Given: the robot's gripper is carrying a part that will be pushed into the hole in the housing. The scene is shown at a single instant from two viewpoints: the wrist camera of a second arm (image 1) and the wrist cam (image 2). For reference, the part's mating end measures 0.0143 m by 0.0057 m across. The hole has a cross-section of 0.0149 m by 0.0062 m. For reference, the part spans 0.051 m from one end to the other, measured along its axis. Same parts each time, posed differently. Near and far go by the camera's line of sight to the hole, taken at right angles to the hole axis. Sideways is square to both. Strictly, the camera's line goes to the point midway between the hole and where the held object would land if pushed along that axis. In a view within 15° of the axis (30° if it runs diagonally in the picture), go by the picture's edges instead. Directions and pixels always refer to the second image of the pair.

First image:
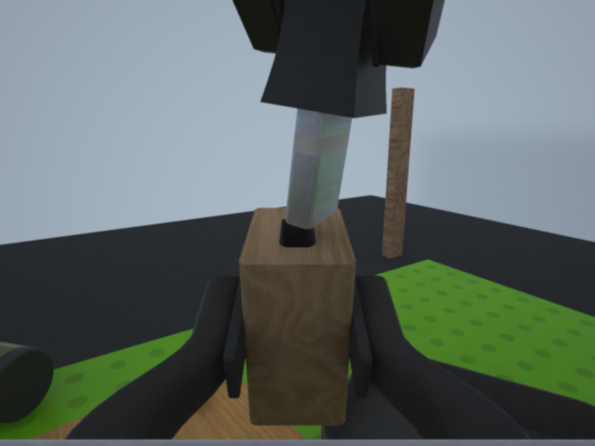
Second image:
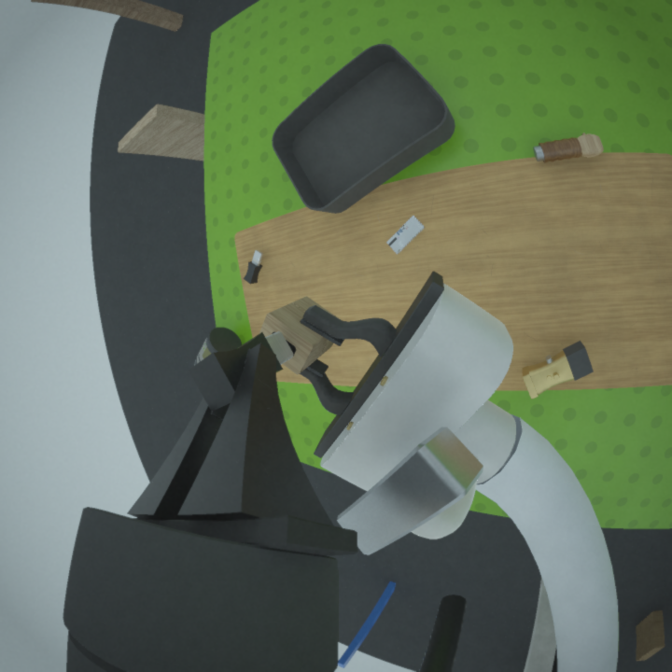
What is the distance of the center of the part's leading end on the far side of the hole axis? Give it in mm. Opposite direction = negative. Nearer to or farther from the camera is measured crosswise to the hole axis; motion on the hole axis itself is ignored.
-4
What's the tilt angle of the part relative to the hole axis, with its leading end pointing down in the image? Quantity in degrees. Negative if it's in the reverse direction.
3
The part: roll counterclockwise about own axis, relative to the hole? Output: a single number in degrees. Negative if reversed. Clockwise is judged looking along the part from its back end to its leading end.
-28
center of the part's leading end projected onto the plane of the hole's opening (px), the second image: [288, 342]

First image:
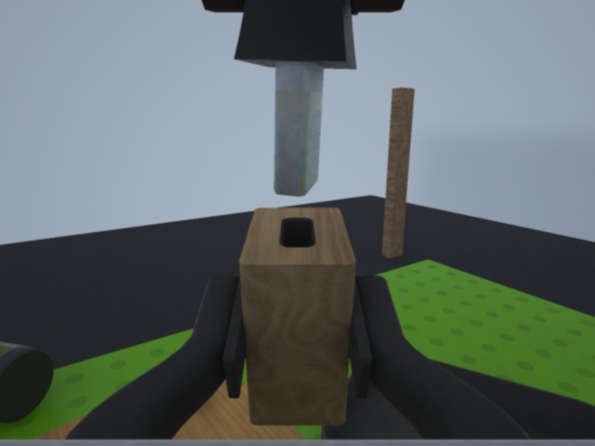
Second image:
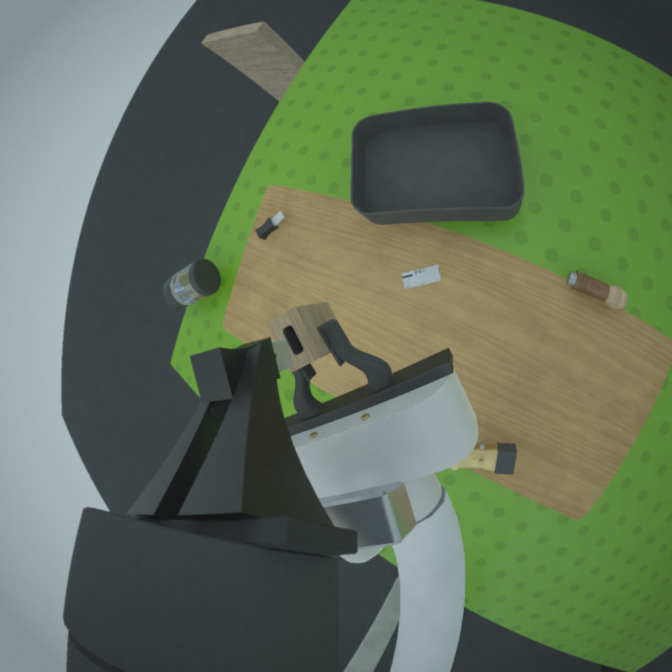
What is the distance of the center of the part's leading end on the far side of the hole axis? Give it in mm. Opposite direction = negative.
-1
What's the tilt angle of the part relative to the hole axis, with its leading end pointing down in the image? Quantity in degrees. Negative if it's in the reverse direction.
3
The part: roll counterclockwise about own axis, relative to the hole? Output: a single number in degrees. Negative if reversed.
-13
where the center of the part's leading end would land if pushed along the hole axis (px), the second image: [297, 348]

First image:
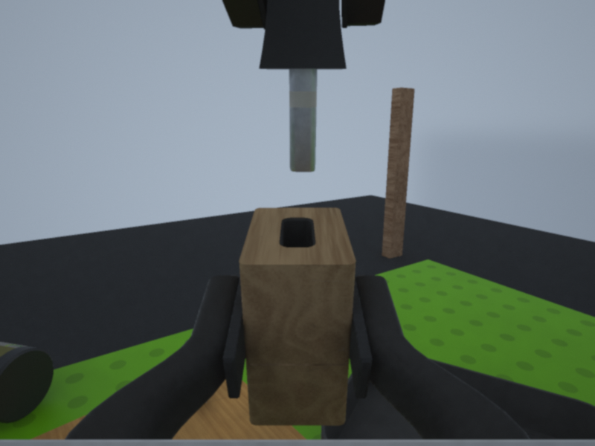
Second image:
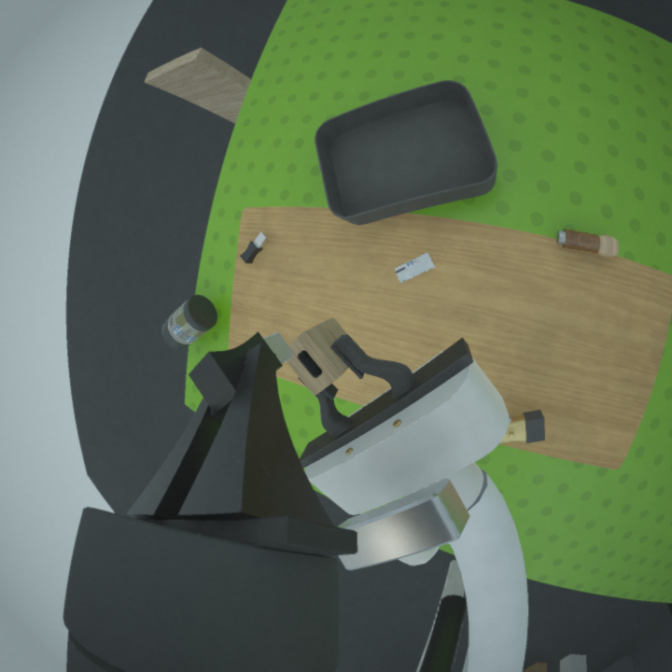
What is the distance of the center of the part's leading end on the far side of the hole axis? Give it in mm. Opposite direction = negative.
1
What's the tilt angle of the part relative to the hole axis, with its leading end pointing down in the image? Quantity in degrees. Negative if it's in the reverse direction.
0
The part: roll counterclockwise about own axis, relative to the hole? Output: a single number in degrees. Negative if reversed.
-3
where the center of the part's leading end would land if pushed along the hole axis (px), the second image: [293, 340]

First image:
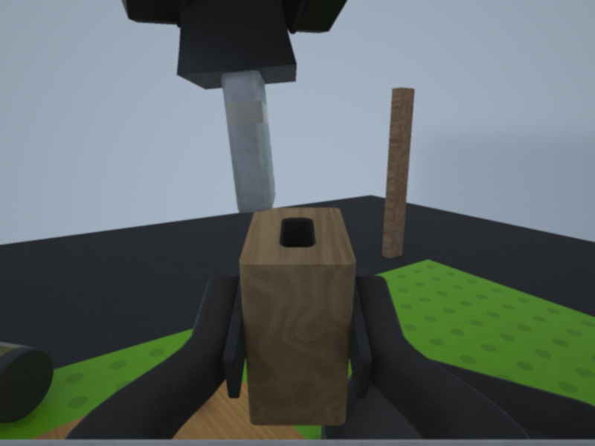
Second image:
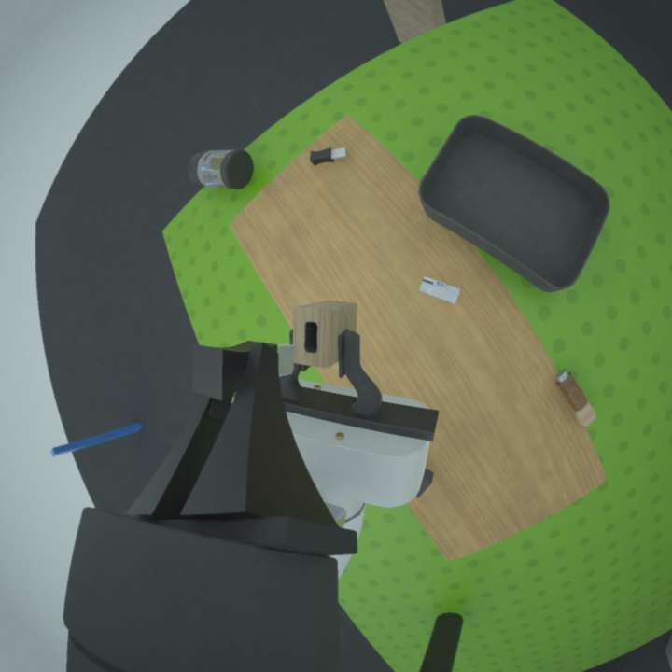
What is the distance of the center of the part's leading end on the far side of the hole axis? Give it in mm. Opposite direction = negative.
11
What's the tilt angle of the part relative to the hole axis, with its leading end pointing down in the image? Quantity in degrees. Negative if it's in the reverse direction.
10
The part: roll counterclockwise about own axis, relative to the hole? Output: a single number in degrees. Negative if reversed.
1
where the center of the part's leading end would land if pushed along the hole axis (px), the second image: [298, 354]

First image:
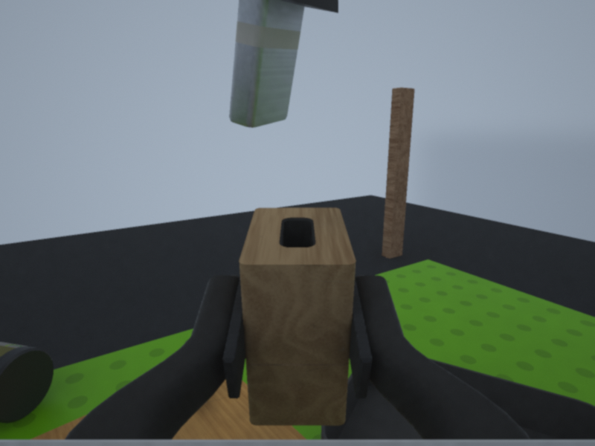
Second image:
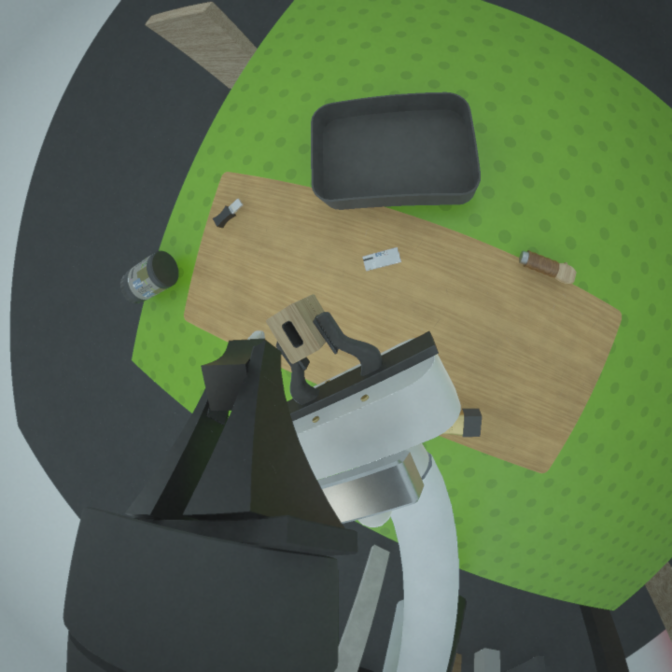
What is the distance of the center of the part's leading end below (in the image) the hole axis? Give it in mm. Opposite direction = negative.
0
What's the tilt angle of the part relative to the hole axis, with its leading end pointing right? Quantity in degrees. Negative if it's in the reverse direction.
-12
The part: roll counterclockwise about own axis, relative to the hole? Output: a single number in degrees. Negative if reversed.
-28
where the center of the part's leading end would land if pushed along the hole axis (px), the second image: [277, 333]

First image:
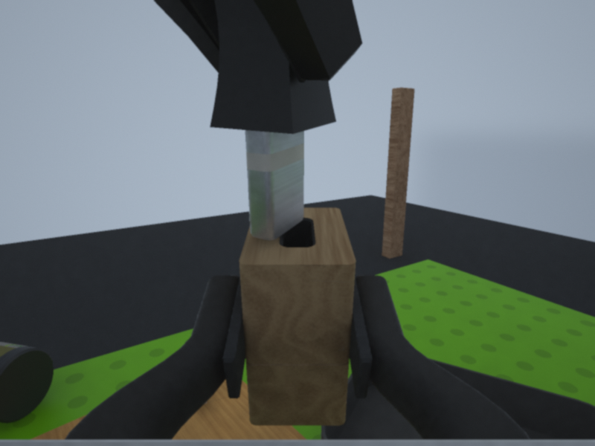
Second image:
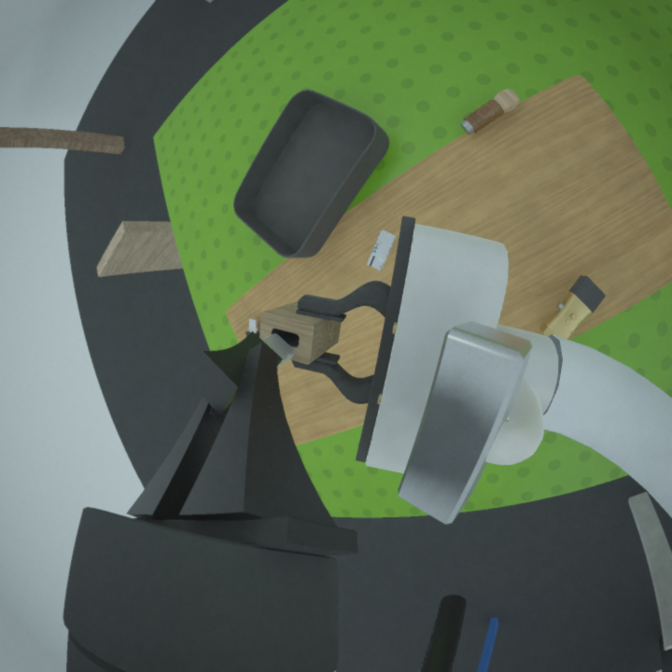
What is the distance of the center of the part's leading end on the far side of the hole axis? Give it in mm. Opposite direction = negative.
2
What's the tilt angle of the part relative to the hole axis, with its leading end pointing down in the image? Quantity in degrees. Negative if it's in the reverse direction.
0
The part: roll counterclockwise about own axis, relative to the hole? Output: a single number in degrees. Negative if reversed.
-28
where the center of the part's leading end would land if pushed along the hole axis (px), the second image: [283, 345]
